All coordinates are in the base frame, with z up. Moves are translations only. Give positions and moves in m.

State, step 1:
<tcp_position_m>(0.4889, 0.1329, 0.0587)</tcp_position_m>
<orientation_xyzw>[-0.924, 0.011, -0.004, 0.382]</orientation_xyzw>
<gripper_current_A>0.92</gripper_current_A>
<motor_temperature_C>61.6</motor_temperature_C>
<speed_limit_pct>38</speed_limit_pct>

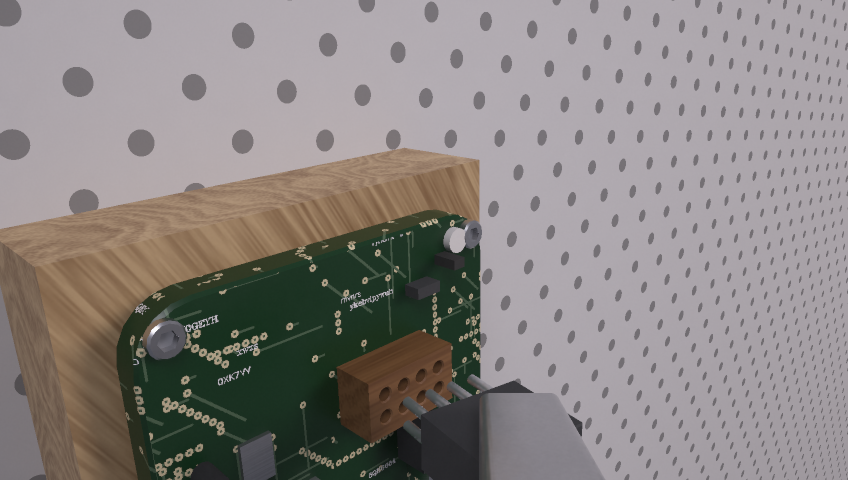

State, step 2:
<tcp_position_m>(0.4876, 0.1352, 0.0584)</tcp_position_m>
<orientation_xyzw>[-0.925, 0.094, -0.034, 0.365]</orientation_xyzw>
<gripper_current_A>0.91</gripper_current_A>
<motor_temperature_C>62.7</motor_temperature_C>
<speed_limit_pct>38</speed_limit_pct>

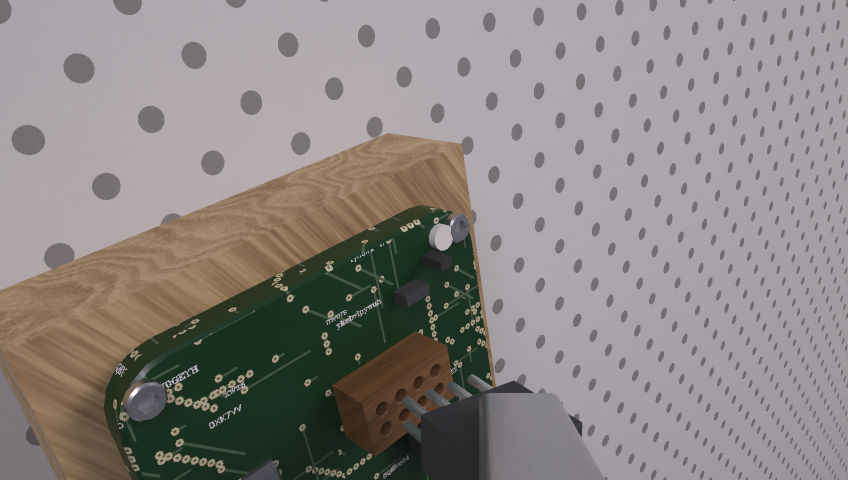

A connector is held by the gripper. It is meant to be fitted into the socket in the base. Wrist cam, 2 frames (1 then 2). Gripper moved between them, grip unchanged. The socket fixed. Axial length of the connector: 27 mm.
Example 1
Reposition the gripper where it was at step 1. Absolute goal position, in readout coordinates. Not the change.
(0.4889, 0.1329, 0.0587)
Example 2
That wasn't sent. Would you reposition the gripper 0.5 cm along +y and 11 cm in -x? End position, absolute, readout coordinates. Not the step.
(0.3776, 0.1402, 0.0584)
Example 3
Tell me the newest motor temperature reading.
62.7 C
